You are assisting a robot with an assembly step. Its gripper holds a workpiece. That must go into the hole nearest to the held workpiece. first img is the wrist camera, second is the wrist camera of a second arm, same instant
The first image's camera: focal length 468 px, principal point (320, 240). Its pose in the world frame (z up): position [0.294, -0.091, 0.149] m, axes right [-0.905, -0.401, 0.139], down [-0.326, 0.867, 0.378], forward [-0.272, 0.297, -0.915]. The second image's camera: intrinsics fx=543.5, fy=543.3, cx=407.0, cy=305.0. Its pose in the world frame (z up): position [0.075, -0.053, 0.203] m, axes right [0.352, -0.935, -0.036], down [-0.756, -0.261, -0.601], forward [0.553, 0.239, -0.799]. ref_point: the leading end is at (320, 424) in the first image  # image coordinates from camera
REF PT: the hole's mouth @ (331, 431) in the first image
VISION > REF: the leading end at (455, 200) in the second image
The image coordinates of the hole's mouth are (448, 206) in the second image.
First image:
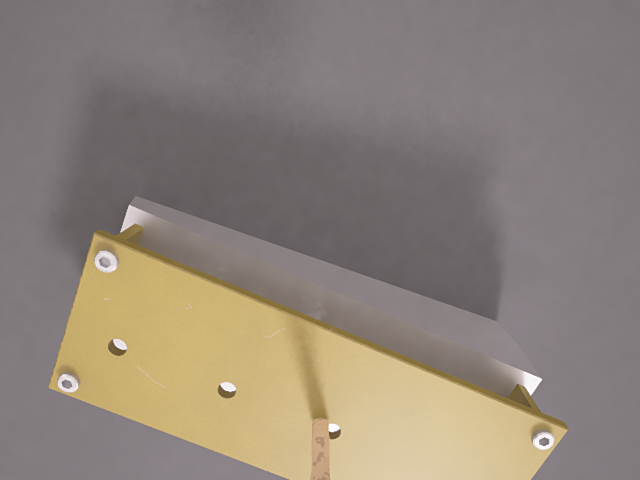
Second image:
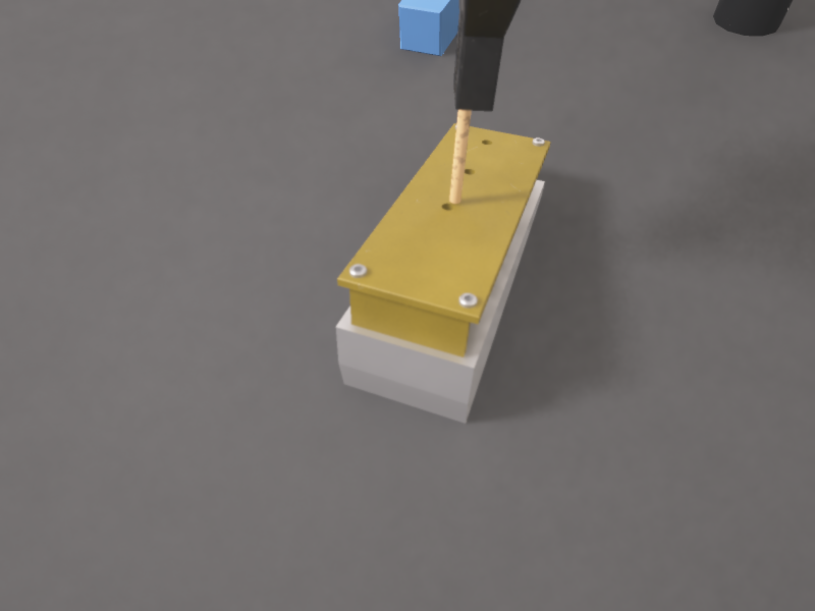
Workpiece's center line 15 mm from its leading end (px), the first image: (320, 465)
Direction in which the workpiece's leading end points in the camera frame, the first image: [0.00, -0.31, 0.95]
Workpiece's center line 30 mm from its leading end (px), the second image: (462, 133)
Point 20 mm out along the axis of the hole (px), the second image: (452, 162)
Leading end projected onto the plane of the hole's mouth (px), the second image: (454, 202)
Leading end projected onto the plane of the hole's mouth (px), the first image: (320, 422)
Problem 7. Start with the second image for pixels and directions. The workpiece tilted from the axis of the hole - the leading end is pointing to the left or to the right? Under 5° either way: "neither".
neither
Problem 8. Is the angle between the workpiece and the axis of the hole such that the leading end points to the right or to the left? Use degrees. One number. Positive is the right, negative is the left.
0
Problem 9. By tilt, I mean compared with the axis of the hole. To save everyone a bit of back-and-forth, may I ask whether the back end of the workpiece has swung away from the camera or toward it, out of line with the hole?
Toward
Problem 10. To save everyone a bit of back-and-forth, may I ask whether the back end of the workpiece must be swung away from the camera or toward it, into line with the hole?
Away
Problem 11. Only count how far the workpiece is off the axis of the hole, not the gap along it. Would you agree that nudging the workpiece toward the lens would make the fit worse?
No
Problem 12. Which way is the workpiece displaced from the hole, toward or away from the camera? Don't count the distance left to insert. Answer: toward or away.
away
